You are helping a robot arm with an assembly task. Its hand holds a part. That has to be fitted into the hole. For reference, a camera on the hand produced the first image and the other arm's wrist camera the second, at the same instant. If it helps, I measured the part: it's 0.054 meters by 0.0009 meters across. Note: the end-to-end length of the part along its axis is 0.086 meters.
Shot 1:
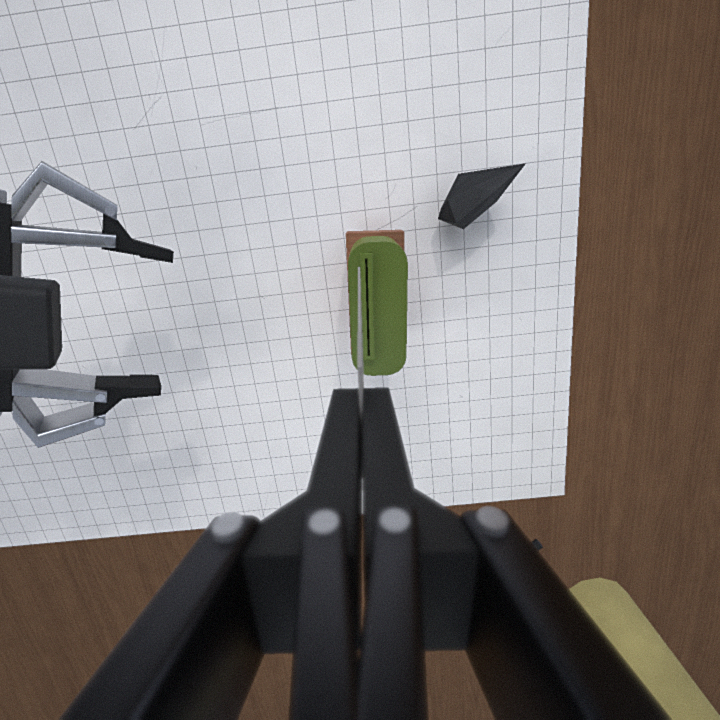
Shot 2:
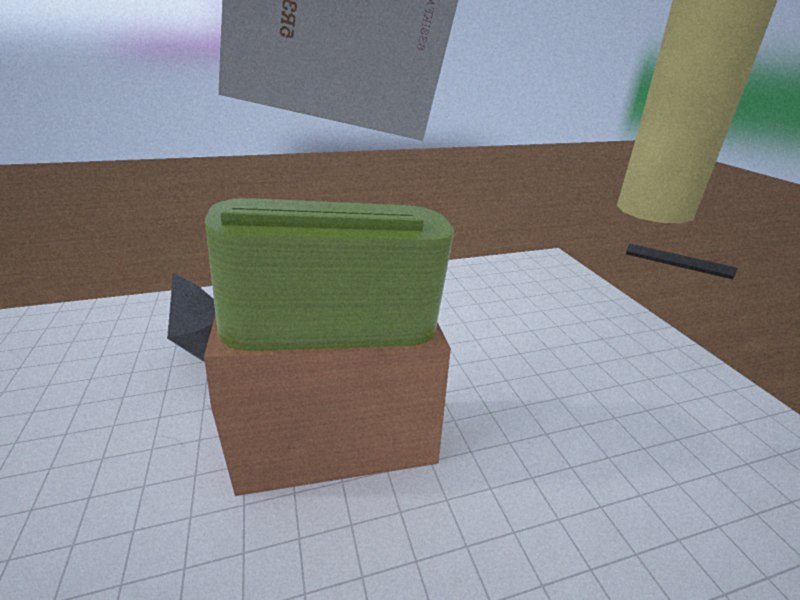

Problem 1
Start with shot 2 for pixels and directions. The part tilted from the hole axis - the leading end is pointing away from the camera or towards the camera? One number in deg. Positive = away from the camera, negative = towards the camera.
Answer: -1
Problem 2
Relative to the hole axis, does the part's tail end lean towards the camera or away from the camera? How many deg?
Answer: 1° away
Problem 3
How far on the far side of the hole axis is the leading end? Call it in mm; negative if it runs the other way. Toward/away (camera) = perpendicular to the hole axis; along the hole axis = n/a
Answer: -4
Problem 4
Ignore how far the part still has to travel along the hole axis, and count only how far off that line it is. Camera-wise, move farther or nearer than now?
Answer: Farther
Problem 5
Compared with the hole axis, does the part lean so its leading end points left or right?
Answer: Left
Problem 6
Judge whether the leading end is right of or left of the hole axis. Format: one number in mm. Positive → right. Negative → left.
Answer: -1
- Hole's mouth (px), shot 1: (367, 309)
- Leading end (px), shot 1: (361, 322)
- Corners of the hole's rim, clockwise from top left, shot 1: (365, 260), (367, 260), (369, 354), (367, 354)
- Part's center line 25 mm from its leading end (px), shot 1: (361, 347)
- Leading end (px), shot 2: (327, 119)
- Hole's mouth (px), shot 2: (326, 212)
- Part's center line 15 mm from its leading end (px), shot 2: (337, 56)
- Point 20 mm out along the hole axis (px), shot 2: (329, 143)
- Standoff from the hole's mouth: 27 mm
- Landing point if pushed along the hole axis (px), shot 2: (324, 216)
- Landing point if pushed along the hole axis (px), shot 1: (361, 308)
